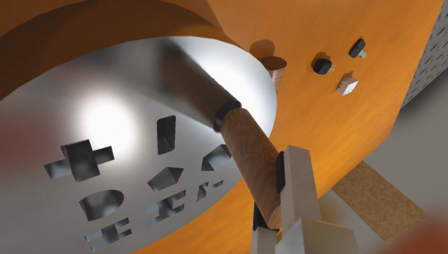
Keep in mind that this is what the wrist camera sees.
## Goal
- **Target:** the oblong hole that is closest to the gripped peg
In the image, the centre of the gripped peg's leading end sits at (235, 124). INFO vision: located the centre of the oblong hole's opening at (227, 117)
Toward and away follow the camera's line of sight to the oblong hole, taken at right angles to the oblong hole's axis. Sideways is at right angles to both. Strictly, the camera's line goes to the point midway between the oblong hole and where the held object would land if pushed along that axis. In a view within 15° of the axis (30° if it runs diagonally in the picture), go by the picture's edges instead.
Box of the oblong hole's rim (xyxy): [214, 101, 240, 132]
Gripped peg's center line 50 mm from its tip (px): (267, 177)
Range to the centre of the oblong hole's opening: 17.0 cm
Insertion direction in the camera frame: [-0.54, -0.64, 0.55]
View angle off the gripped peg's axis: 45 degrees
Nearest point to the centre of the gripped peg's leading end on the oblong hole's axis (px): (232, 123)
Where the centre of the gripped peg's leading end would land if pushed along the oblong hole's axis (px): (230, 119)
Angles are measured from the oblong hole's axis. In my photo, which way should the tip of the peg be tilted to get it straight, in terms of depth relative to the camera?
Toward the camera
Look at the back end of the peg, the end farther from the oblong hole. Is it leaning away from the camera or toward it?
Toward it
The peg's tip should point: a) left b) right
a
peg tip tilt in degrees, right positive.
7
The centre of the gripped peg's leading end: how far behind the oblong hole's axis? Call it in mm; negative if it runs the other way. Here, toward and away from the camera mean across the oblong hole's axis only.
4
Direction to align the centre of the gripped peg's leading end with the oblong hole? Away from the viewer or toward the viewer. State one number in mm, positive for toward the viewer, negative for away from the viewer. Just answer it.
4
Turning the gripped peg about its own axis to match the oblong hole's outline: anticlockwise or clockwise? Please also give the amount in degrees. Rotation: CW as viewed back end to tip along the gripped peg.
Anticlockwise, 3 degrees
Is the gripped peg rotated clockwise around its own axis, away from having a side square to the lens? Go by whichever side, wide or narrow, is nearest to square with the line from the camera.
Yes
